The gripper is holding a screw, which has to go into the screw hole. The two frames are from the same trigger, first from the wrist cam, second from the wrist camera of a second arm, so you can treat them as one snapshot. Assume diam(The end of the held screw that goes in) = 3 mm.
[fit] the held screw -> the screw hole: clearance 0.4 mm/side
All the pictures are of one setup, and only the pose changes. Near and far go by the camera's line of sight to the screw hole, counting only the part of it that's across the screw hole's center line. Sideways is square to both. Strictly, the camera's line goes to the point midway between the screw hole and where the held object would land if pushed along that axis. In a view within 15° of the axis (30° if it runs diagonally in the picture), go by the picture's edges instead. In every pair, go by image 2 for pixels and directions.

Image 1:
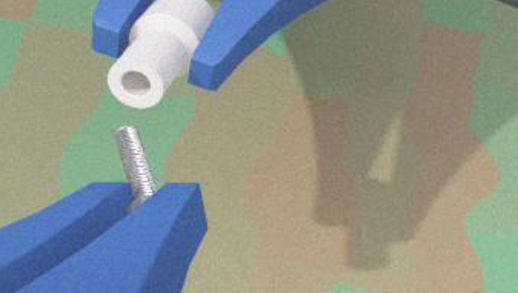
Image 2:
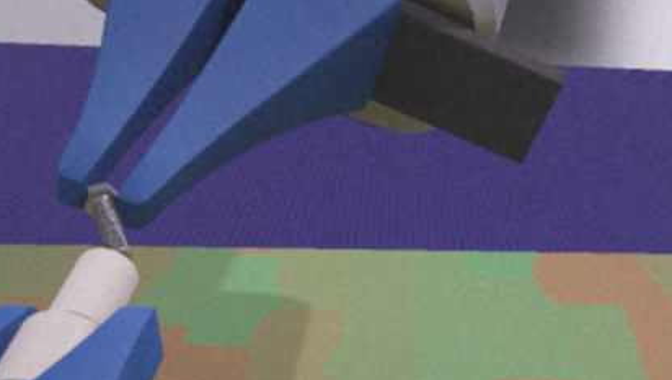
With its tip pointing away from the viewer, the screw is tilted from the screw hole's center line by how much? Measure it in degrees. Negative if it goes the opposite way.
-17
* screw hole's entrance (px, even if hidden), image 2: (108, 272)

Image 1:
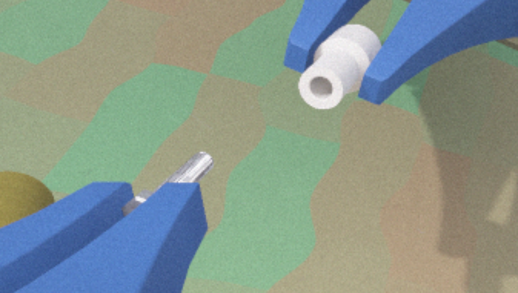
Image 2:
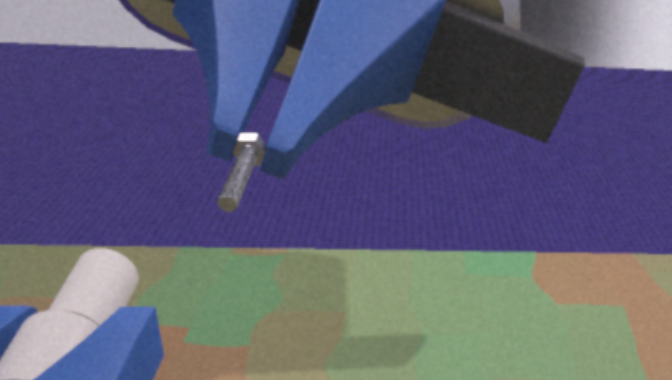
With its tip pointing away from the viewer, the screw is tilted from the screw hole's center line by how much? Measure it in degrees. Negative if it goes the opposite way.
0
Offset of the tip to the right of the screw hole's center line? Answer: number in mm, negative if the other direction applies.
10
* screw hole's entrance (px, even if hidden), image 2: (108, 272)

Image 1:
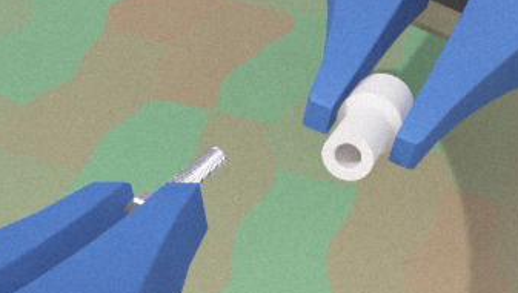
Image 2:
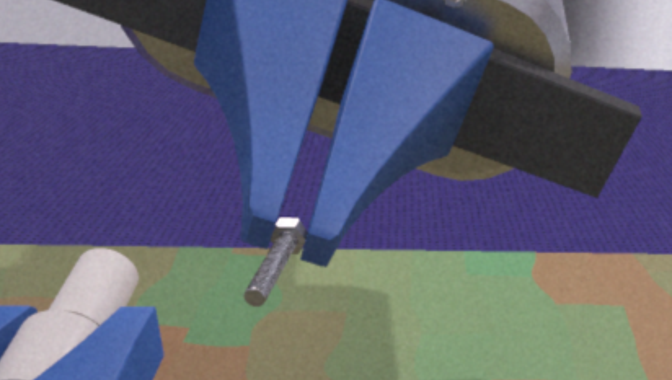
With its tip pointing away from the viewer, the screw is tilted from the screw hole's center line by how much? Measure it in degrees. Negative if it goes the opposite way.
-2
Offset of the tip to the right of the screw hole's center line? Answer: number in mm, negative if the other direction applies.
17
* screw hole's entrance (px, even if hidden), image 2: (108, 272)

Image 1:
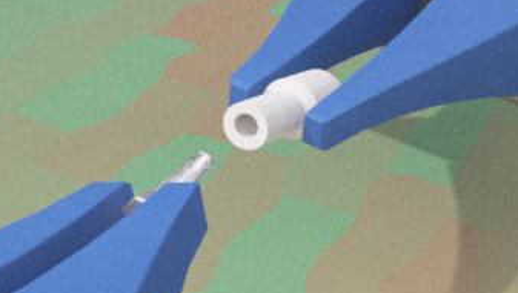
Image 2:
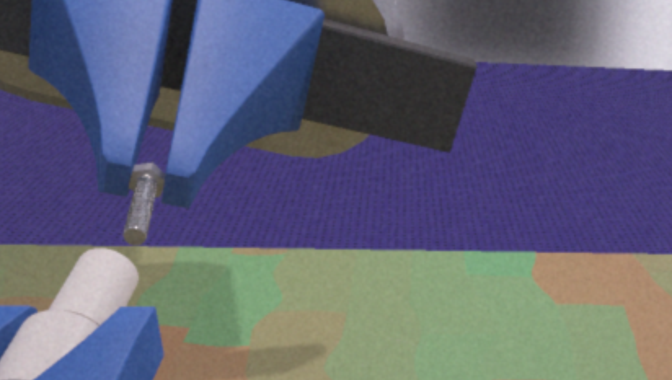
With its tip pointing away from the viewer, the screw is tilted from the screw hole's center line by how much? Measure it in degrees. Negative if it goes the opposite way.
-9
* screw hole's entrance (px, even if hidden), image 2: (108, 272)
